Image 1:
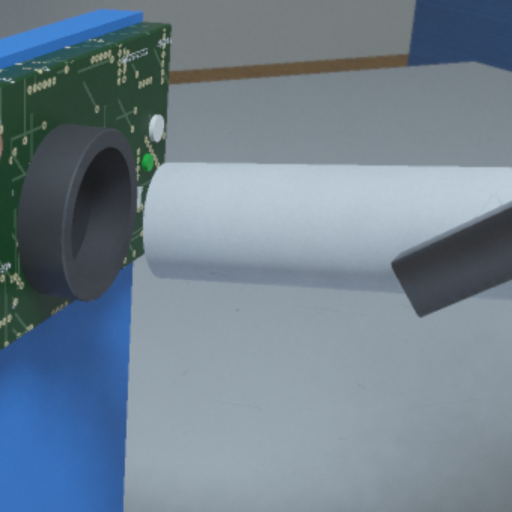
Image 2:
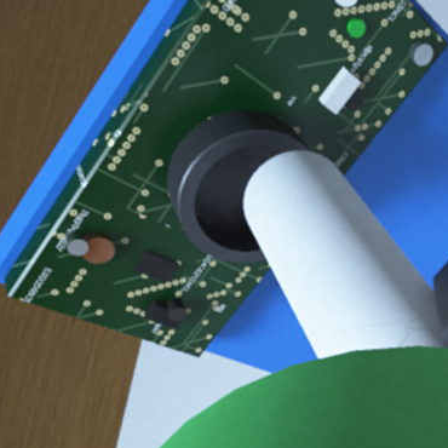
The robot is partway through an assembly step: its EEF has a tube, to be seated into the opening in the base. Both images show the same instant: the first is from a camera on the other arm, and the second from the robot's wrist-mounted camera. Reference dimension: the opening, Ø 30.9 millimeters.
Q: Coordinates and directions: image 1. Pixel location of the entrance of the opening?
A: [102, 216]

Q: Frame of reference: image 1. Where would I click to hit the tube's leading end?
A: [165, 220]

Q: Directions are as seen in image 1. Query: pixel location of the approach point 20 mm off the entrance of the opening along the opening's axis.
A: [185, 228]

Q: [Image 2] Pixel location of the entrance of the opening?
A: [255, 201]

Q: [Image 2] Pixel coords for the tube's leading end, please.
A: [296, 200]

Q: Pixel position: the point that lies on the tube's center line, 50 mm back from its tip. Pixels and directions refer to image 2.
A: [370, 315]

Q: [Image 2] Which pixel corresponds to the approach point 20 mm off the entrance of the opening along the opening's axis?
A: [280, 244]

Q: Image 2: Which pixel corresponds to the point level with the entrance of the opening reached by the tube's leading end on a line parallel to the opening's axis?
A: [280, 177]

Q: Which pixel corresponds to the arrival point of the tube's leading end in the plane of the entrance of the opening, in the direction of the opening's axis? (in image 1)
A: [119, 214]

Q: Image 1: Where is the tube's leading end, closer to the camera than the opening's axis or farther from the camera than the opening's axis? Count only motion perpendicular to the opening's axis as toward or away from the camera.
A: farther

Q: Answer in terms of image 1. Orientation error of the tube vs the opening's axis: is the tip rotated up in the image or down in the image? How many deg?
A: down, 5°

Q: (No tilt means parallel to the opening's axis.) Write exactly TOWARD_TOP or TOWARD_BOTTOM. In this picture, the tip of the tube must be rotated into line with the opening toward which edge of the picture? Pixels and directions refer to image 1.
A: TOWARD_TOP
